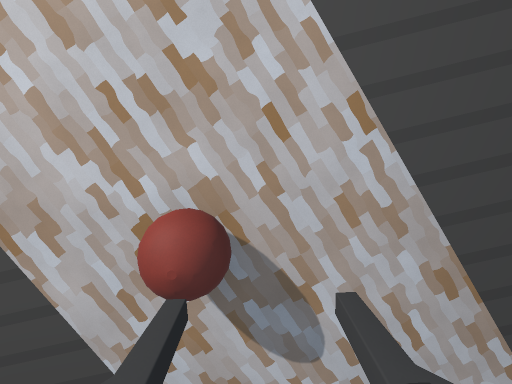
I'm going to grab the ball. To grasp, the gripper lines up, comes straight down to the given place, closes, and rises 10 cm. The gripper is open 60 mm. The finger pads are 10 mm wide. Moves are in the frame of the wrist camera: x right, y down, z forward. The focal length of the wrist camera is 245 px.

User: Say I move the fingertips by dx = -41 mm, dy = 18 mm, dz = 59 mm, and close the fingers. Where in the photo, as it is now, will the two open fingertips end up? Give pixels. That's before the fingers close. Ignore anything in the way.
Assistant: (149, 294) and (242, 290)

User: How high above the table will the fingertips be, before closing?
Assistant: 39 mm

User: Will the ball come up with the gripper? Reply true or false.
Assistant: false
